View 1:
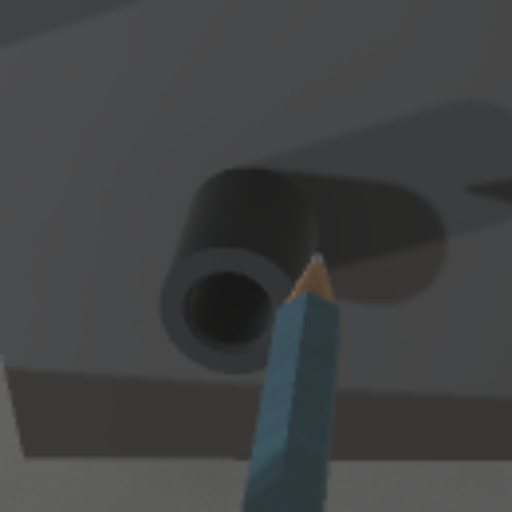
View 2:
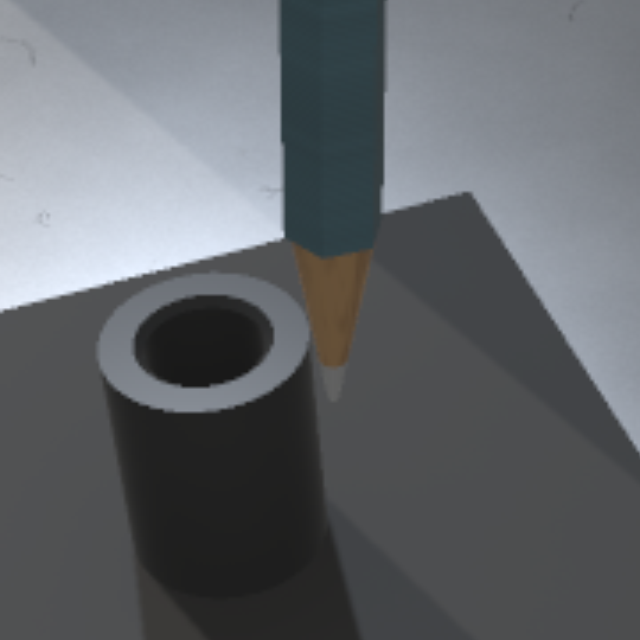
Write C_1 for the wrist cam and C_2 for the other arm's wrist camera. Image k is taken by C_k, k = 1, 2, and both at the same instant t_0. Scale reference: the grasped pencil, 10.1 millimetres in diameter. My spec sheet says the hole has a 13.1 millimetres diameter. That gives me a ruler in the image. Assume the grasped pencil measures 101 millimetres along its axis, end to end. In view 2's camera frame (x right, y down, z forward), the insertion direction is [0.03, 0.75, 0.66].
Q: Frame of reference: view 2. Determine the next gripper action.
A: Swing the grasped pencil's back end 3.7° to the left, pivoting on its leading end. Shift the grasped pencil 12.9 mm to the left and 11.9 mm away from the viewer. Then guide it straight in.
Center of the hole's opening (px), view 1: [230, 312]
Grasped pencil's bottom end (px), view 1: [318, 255]
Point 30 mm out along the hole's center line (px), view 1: [204, 419]
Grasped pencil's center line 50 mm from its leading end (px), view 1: [295, 423]
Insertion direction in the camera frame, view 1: [0.06, -0.63, 0.77]
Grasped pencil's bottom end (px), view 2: [333, 398]
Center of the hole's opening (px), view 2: [203, 339]
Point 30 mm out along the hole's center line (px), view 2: [170, 110]
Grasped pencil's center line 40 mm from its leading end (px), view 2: [333, 77]
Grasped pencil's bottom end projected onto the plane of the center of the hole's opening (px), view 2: [333, 399]
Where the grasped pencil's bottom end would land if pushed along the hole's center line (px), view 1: [318, 255]
